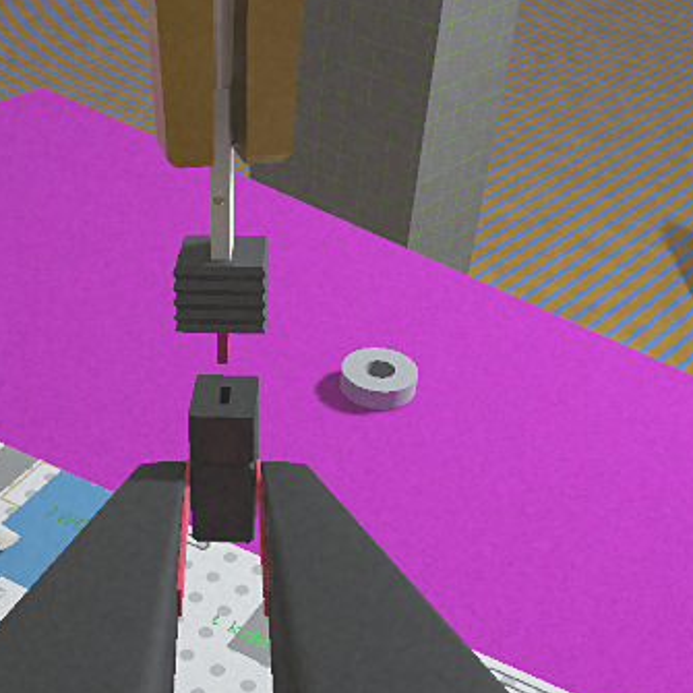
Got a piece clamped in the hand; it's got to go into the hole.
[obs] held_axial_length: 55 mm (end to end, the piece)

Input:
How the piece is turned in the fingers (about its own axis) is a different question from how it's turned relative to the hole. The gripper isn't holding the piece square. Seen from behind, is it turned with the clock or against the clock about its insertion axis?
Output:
It's turned with the clock.
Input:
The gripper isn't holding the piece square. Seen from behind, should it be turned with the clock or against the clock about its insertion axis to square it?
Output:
It should be turned against the clock.
